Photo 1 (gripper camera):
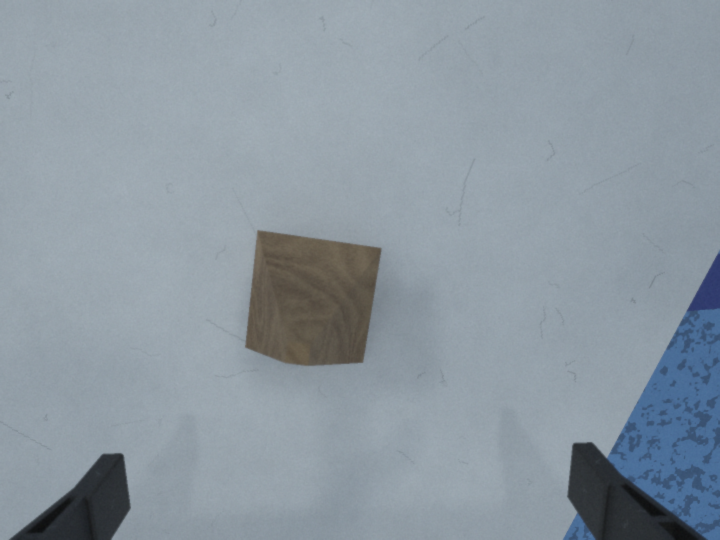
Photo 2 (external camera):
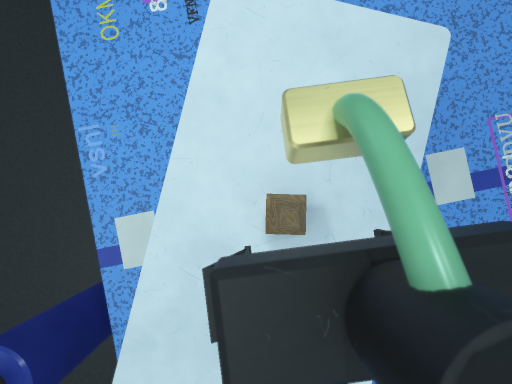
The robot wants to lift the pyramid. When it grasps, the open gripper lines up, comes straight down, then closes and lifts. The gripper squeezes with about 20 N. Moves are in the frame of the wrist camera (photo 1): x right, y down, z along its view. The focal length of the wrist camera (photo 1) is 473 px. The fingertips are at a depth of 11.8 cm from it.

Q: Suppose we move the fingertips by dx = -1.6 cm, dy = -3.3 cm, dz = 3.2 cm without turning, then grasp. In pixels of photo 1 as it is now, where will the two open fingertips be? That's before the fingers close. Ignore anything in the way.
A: [127, 330] and [475, 324]

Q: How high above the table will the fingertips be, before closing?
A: 2.7 cm

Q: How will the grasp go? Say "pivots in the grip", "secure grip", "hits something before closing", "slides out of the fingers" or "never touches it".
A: secure grip

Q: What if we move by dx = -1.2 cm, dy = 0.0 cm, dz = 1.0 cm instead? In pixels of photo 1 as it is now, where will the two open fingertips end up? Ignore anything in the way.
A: [103, 463] and [509, 454]

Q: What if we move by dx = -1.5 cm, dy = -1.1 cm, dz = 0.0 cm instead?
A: [67, 434] and [508, 424]

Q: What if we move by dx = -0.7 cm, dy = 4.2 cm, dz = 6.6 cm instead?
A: [193, 513] and [475, 505]

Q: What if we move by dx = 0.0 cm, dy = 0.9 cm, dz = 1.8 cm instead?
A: [158, 485] and [542, 476]

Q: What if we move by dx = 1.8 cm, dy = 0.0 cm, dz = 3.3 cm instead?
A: [236, 434] and [580, 426]
